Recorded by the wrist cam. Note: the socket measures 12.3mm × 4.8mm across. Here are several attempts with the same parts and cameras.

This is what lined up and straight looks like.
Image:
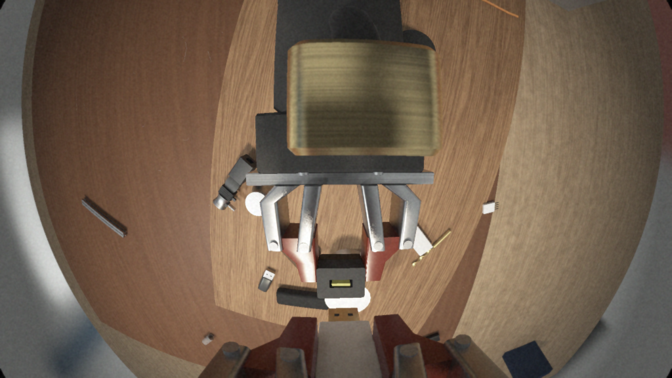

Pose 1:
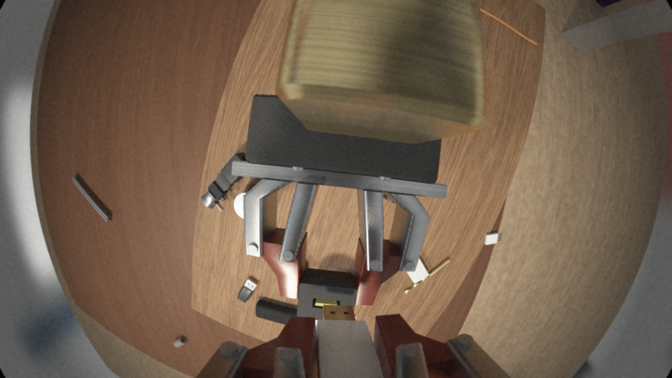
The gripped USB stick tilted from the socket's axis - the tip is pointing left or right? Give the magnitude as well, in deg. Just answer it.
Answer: left, 4°
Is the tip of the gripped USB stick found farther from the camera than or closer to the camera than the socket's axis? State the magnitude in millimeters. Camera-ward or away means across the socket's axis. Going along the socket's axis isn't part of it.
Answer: closer, 1.4 mm
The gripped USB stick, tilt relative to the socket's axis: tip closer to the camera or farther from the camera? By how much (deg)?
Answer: closer, 9°
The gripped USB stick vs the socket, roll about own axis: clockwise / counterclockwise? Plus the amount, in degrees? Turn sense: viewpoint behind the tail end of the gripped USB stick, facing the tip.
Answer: 0°
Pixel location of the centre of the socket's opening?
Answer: [326, 304]

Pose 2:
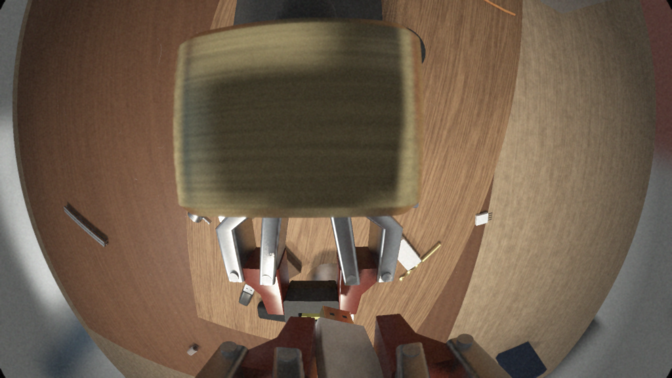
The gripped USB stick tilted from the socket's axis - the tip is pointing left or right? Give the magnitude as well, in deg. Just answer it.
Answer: left, 5°
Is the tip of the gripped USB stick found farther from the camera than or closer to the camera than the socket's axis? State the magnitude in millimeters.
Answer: closer, 9.1 mm
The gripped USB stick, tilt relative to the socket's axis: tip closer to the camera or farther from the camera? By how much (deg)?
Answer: 0°
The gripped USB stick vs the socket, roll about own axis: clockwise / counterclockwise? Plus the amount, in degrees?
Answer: clockwise, 20°
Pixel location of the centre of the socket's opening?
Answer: [311, 317]

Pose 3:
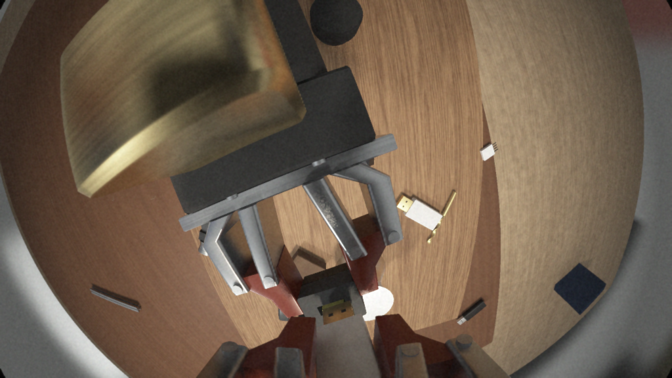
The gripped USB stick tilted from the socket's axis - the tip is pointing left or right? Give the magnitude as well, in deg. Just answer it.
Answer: left, 4°
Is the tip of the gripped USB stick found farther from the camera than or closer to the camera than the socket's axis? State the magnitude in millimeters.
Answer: closer, 0.7 mm
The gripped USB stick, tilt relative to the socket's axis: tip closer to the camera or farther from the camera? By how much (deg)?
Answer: closer, 5°
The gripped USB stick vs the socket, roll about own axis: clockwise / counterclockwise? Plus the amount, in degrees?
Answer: clockwise, 1°
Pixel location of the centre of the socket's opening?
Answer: [332, 307]

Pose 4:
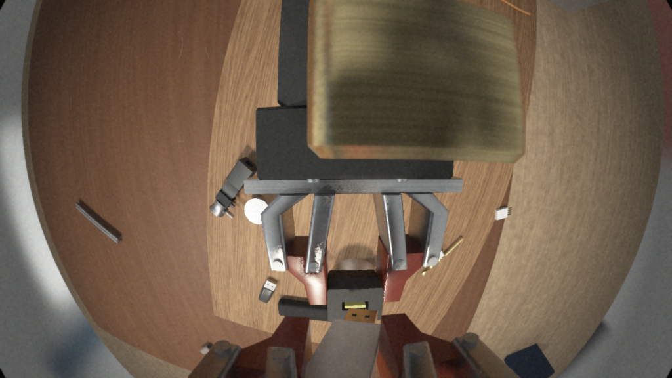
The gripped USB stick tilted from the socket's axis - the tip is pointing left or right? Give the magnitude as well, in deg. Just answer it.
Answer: right, 16°
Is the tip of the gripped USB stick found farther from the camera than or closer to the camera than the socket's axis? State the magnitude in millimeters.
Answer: closer, 1.8 mm
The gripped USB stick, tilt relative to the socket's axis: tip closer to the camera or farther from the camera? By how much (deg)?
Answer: farther, 4°
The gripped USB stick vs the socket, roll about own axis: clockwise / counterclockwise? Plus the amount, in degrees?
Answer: 0°
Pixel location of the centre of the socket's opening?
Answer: [355, 306]

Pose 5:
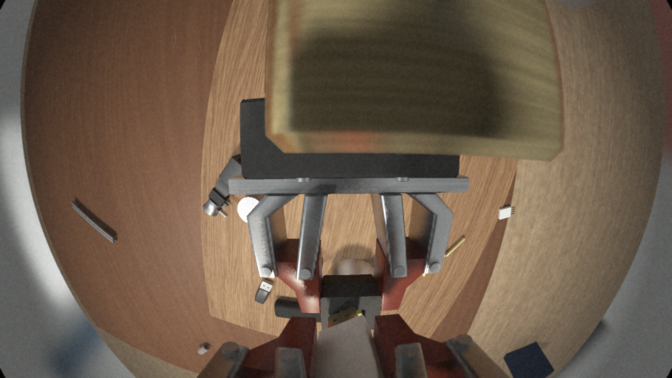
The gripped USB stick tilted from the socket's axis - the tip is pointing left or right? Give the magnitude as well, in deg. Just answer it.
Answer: left, 1°
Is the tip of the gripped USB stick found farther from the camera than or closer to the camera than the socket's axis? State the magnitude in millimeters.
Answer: closer, 0.7 mm
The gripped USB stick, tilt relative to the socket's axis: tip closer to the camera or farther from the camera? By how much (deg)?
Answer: farther, 5°
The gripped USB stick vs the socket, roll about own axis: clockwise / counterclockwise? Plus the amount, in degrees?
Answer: counterclockwise, 25°
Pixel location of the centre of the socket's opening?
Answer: [350, 314]
